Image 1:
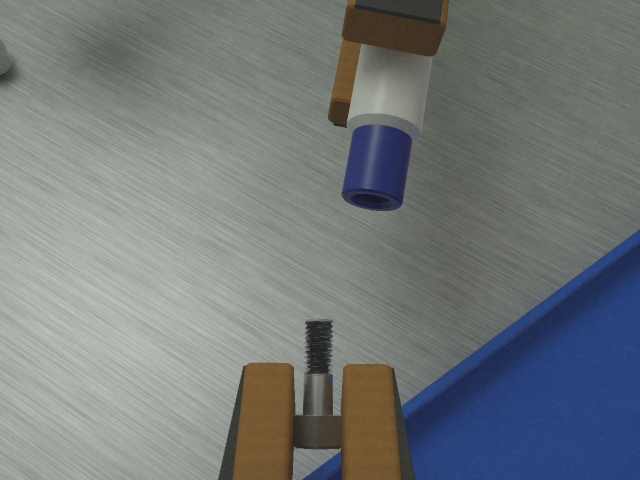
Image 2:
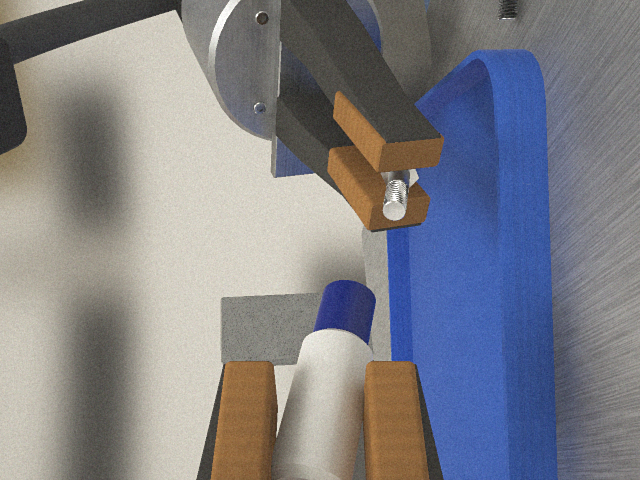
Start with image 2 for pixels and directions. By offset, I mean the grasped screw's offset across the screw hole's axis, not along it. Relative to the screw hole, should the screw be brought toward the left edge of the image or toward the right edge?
It should be brought toward the left edge.

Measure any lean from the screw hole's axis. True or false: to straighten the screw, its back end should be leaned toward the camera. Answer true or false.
true

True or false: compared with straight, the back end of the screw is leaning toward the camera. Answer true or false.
false

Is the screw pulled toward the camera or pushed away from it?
pulled

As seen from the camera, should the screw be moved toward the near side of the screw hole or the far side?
far
